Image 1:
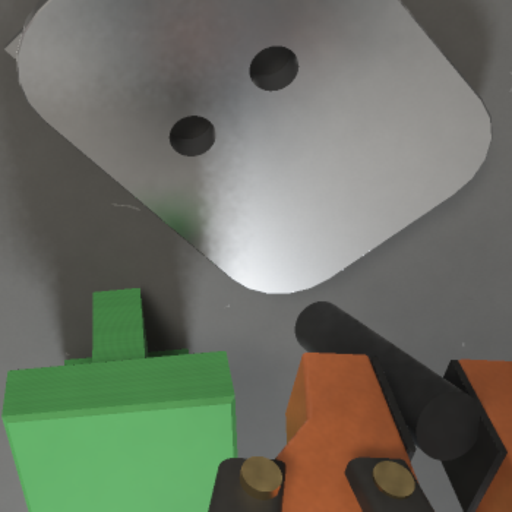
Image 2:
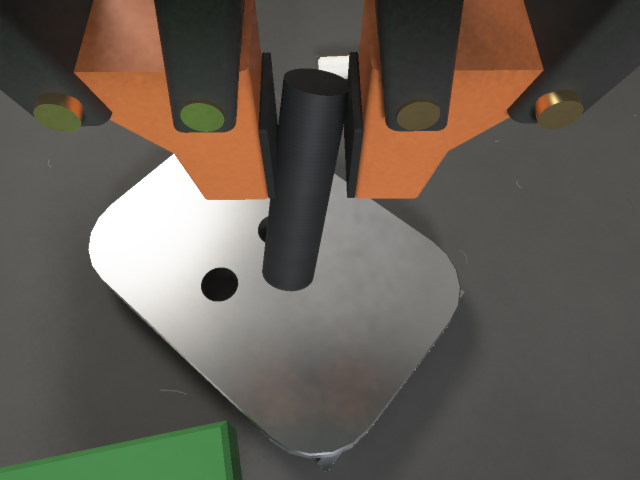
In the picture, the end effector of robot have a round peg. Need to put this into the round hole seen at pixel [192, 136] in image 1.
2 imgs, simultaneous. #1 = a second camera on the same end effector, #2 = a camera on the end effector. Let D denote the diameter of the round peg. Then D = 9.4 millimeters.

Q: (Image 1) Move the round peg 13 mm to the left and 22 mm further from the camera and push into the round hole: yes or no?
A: No. That move goes the wrong way. Tilt the round peg's back end 17° to the left and 19° further from the camera, pivoting on its tip. Move the round peg 13 mm to the left and 22 mm nearer to the camera. Then slide it straight in.
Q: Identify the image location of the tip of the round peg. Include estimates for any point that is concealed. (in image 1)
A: (319, 327)
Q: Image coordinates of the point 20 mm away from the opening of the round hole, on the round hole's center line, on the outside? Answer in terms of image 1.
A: (204, 188)
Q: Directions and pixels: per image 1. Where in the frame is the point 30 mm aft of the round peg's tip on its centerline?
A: (421, 405)
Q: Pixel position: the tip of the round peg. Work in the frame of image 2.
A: (288, 272)
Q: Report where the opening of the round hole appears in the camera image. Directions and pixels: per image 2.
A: (219, 284)
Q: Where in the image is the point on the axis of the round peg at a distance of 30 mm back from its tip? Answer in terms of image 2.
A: (311, 121)
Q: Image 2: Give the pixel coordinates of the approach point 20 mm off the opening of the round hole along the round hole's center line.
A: (205, 249)
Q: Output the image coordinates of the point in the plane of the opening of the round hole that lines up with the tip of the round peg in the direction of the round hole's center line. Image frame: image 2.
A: (295, 338)
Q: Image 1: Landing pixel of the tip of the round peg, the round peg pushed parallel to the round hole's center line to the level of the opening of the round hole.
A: (274, 200)
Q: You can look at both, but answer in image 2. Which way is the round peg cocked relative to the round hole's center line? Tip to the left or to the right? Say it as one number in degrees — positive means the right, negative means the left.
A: -15
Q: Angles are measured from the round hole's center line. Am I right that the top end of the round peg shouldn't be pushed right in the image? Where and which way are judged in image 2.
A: Yes
